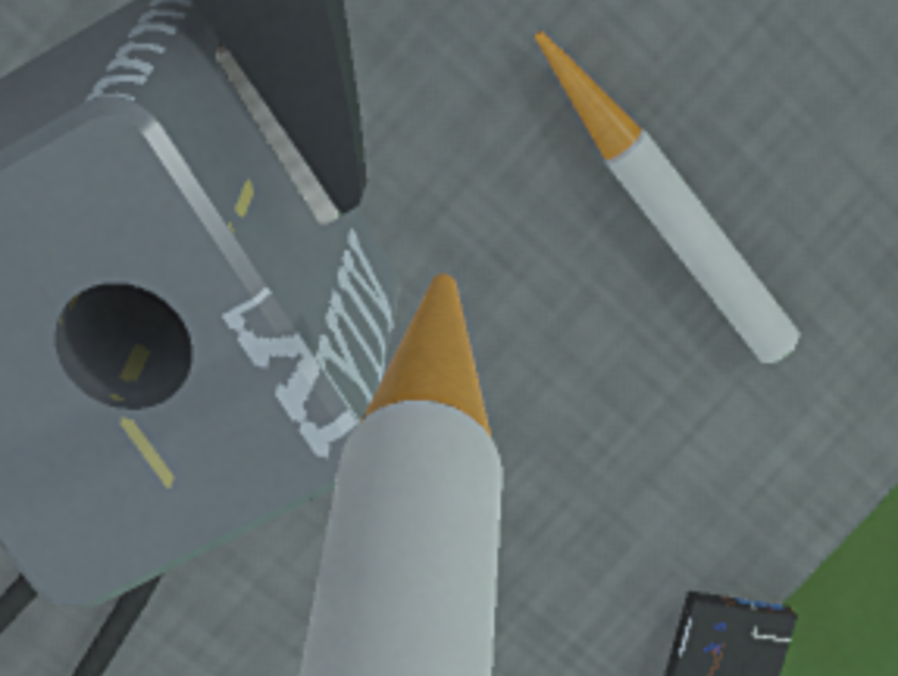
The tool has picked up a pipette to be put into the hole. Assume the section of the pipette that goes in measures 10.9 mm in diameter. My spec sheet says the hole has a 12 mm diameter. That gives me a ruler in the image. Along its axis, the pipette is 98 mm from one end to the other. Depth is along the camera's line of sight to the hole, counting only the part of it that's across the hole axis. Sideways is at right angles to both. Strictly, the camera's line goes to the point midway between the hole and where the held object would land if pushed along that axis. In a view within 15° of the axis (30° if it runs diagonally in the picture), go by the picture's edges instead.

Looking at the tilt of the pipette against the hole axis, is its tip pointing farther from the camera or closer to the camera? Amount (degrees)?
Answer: 1 degree closer
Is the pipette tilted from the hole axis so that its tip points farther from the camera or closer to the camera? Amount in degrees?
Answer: 1 degree closer
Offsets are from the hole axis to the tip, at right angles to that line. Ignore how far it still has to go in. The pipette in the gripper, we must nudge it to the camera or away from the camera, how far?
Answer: Away from the camera, 15.6 mm.
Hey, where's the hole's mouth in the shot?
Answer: (123, 347)
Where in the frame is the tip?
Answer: (443, 285)
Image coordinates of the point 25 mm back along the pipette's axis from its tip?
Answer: (427, 421)
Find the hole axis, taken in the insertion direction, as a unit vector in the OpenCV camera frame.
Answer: [0.00, -0.56, 0.83]
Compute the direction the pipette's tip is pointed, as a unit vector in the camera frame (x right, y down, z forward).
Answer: [-0.01, -0.58, 0.82]
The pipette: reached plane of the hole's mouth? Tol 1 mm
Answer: yes
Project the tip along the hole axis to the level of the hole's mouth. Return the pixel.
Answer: (443, 284)
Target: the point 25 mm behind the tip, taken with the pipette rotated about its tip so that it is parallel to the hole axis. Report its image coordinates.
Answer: (422, 414)
